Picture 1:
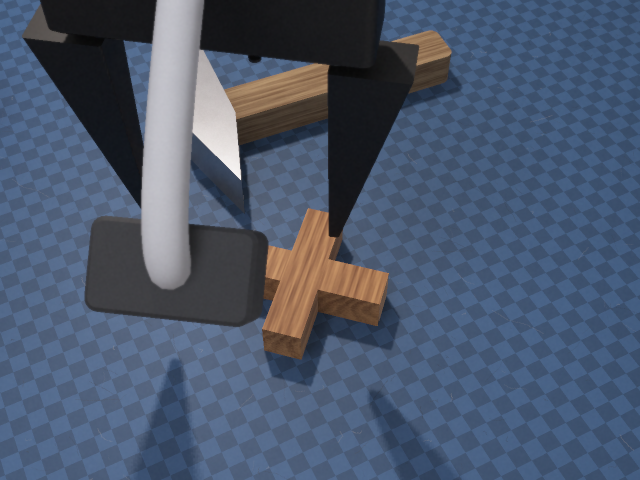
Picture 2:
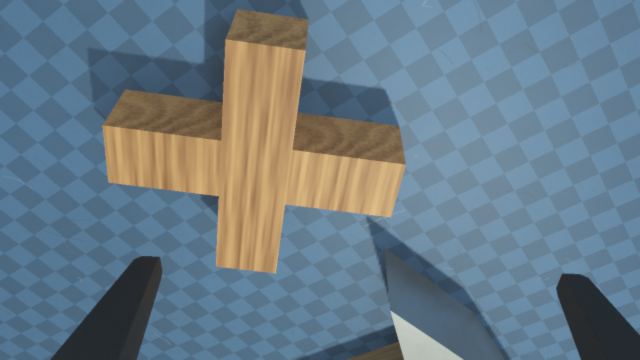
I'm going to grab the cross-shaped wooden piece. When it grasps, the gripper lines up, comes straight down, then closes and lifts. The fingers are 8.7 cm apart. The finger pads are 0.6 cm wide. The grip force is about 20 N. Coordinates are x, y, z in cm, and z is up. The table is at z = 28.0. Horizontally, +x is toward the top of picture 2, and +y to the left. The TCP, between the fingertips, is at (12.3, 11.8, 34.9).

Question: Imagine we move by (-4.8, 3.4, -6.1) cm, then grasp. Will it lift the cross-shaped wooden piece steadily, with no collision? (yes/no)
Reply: yes

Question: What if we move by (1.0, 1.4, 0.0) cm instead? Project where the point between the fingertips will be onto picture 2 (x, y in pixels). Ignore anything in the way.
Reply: (297, 237)

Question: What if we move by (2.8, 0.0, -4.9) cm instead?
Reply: (358, 56)
